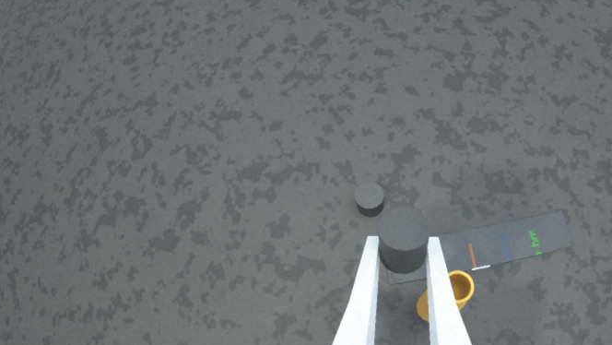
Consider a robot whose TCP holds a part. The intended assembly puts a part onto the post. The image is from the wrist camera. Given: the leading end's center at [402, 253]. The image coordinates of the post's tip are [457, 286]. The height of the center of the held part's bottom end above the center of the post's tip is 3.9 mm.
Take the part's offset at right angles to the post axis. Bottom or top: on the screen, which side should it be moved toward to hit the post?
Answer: bottom
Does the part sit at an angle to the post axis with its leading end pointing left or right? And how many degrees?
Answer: Right, 0.3°
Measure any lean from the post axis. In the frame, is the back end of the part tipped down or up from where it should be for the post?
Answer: up
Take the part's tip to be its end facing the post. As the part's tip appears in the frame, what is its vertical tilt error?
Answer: Tip tilted down
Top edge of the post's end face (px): [457, 270]
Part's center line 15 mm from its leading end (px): [404, 232]
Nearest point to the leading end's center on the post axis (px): [459, 285]
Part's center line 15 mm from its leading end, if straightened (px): [404, 244]
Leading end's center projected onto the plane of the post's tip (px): [402, 255]
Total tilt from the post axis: 17.3°
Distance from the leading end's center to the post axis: 25.1 mm
